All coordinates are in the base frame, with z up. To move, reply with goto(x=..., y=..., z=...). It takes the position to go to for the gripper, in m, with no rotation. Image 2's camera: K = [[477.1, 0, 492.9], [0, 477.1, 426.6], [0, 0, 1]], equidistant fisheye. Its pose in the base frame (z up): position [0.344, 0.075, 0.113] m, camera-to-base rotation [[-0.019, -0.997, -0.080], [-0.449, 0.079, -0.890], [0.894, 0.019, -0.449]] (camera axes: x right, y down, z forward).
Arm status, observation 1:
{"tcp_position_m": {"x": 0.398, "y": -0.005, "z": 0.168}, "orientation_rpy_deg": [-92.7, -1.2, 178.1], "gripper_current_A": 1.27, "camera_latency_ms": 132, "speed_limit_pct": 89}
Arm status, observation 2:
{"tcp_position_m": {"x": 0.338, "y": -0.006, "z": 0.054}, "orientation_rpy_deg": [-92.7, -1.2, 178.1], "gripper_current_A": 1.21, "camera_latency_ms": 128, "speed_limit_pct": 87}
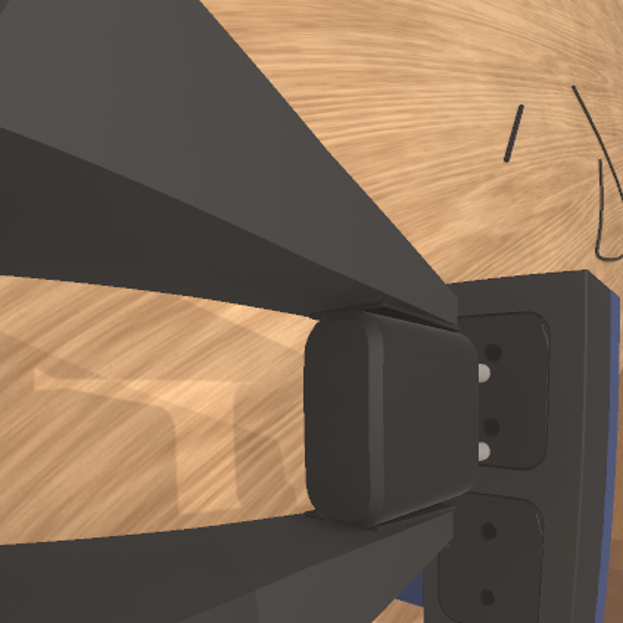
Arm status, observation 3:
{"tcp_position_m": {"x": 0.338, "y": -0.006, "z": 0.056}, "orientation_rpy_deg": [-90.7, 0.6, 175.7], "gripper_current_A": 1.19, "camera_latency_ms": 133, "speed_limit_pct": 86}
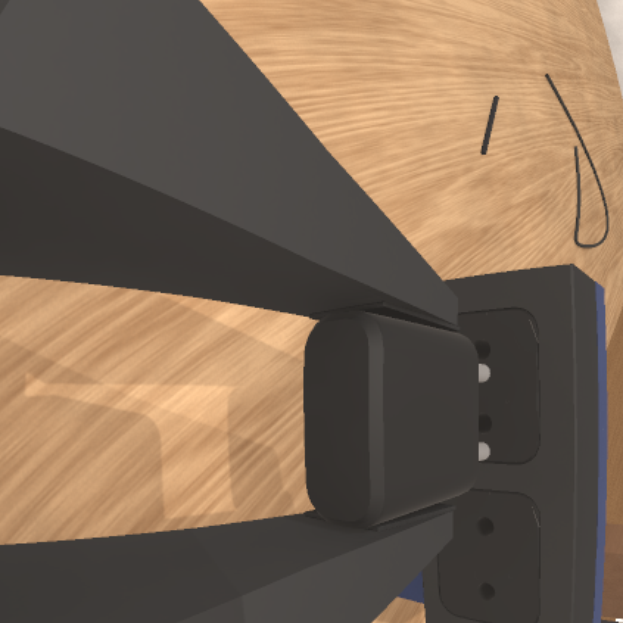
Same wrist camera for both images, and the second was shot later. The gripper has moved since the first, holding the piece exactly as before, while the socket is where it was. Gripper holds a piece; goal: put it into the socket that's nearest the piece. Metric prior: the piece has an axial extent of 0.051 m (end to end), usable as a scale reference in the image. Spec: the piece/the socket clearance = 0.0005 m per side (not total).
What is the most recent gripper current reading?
1.19 A
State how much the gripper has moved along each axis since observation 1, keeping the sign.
{"x": -0.060, "y": -0.001, "z": -0.112}
